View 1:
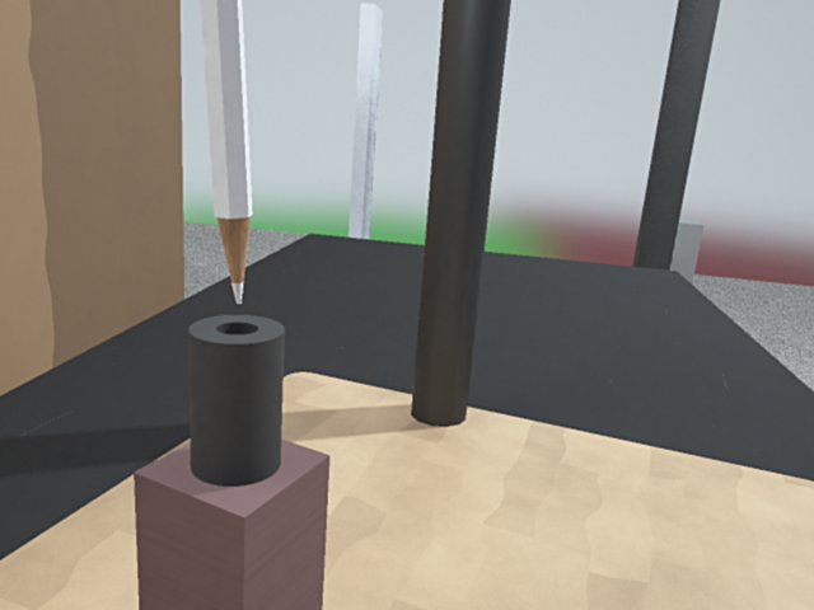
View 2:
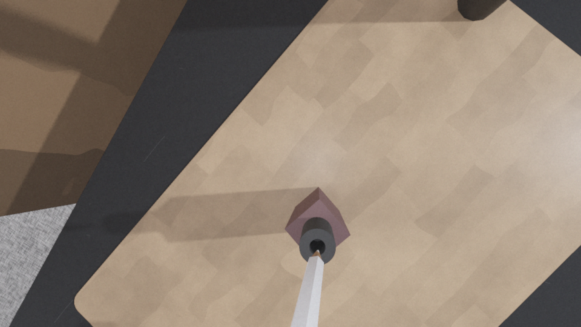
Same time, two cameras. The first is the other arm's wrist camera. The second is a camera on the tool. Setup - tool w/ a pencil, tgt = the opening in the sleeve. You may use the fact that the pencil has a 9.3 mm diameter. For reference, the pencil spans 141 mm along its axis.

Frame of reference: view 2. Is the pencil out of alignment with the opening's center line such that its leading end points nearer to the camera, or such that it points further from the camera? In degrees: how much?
0 deg

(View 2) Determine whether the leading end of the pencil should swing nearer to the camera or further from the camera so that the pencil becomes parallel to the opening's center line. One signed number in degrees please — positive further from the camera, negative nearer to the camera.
0

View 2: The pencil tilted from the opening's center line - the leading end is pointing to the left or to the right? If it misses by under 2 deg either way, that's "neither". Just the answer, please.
Right

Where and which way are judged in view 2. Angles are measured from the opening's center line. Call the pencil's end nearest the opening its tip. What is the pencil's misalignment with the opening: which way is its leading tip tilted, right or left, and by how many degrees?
Right, 4 degrees
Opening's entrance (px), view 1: (237,328)
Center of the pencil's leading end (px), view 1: (238,303)
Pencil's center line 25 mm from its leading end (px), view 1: (233,204)
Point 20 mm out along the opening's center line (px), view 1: (238,251)
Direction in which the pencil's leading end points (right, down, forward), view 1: [-0.02, 0.96, 0.30]
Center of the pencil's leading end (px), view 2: (317,250)
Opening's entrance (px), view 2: (317,247)
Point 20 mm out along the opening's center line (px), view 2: (317,257)
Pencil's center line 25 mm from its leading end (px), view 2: (314,265)
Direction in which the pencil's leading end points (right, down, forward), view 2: [0.16, -0.01, 0.99]
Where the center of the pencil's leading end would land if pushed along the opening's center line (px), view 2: (317,247)
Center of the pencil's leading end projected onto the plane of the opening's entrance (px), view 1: (238,328)
